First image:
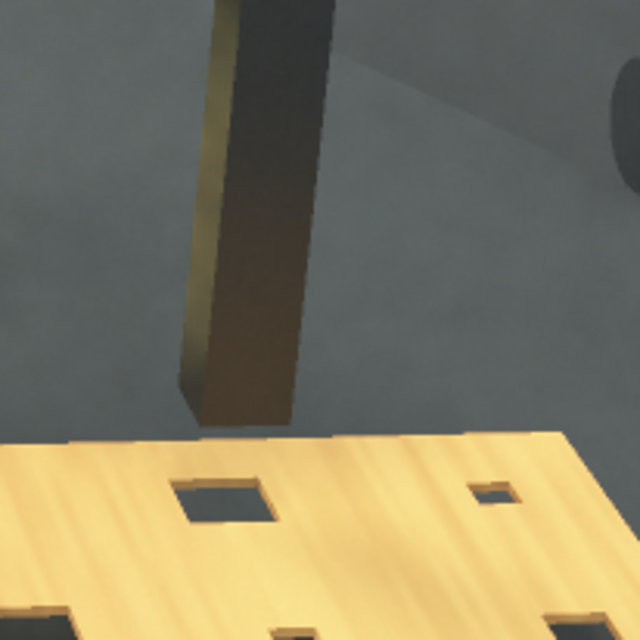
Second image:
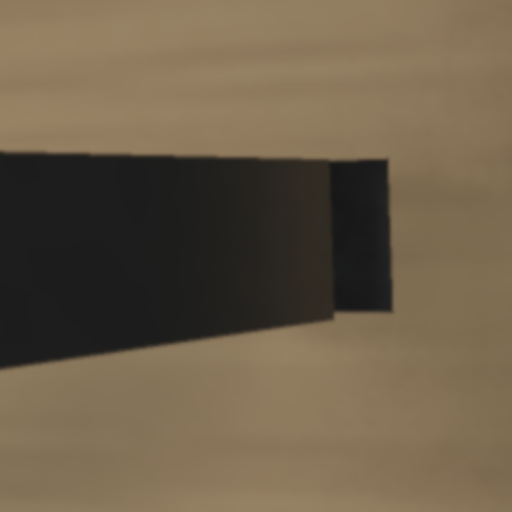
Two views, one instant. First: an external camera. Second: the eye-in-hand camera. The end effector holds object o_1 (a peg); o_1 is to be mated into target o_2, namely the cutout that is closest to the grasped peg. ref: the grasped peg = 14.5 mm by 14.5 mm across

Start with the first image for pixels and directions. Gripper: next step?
It's lined up and straight, so guide it straight in.
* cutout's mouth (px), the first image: [224, 500]
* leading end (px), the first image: [233, 405]
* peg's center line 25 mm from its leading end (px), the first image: [248, 259]
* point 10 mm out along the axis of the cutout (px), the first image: [230, 443]
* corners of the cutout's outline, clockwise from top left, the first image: [167, 479], [258, 477], [282, 521], [189, 523]
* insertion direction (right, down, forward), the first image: [-0.08, 0.93, 0.37]
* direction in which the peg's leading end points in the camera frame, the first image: [-0.07, 0.93, 0.37]
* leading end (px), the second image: [255, 240]
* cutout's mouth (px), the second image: [316, 237]
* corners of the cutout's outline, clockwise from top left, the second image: [241, 163], [388, 158], [393, 313], [246, 313]
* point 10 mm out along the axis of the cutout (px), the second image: [279, 239]
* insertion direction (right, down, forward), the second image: [0.52, 0.01, 0.85]
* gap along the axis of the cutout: 16.5 mm
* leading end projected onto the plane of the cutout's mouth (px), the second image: [317, 236]
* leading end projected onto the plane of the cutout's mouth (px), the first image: [224, 499]
